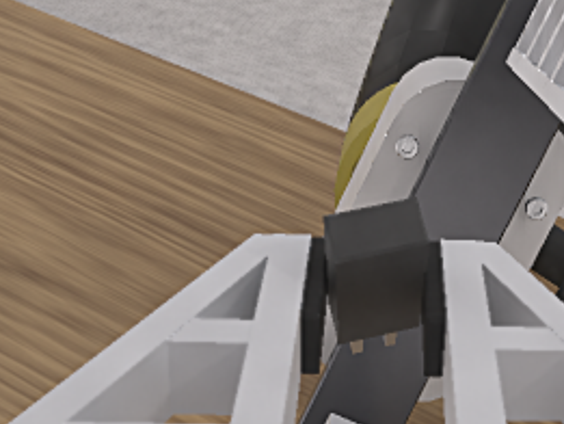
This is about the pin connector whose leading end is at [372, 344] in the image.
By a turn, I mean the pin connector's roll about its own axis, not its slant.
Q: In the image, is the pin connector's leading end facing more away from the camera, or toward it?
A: Away

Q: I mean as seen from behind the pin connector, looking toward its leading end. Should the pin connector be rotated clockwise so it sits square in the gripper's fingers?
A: Yes

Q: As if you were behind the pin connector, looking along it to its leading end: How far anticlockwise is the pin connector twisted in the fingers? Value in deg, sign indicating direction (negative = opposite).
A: 15

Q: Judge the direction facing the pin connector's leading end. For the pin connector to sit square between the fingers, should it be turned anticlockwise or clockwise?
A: Anticlockwise
